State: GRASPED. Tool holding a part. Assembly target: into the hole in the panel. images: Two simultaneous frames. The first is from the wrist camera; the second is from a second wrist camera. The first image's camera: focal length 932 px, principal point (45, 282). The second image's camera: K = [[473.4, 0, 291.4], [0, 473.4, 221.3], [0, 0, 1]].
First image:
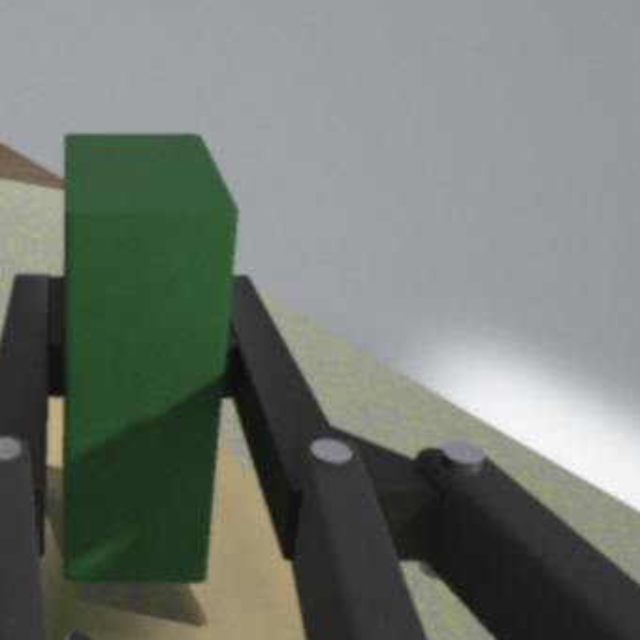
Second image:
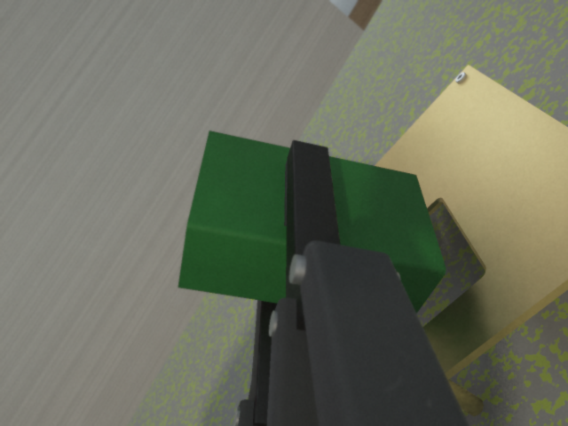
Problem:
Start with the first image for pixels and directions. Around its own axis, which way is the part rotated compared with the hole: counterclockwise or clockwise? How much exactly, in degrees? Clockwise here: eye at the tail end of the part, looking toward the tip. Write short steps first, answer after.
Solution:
Across its tip, its midline runs from (62, 504) to (192, 505)
Matched to the hole, that would run from (63, 513) to (189, 496)
So it's rolled about 12° clockwise
Final answer: 12° clockwise

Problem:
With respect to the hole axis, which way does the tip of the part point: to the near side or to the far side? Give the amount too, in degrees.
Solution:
15° to the far side

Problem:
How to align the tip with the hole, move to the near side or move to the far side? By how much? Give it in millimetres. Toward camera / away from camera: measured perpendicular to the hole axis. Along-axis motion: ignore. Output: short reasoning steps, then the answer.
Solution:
The first image: tip at (127, 504), hole at (111, 536)
The second image: tip at (412, 245), hole at (429, 257)
Let g be the gap along the axis, d the offset away from the first image's camera, and s the offset to the right in the first image
s ≈ 0.0 mm
In the first image it looks 6.3 mm out along the axis: 0.89 g + 0.46 d = 6.3
In the second image it looks 0.0 mm across the axis (down is positive): -0.74 d - 0.67 s = 0.0
Solving: g = 7.1 mm, d = 0.0 mm
Final answer: 0.0 mm

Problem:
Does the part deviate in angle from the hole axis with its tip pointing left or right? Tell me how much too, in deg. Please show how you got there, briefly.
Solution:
Tip at (127, 504)
50 mm back along its center line: (137, 249)
If it were straight, that would be at (249, 259)
The difference has a component of 101.0 px left
At about 6.16 px/mm, that's 101.0 / 6.16 = 16.4 mm
Its tail end leans asin(16.4 / 50) = 19° that way, so its tip points right
Final answer: 19° right
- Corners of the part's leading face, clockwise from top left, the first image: (62, 441), (179, 442), (207, 583), (62, 581)
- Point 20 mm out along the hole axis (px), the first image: (156, 445)
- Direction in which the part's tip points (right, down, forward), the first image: [0.00, 0.91, 0.41]
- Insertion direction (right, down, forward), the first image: [-0.39, 0.88, 0.26]
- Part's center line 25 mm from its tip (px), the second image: (330, 230)
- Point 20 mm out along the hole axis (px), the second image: (379, 222)
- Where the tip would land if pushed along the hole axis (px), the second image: (429, 257)
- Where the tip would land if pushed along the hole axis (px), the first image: (111, 536)
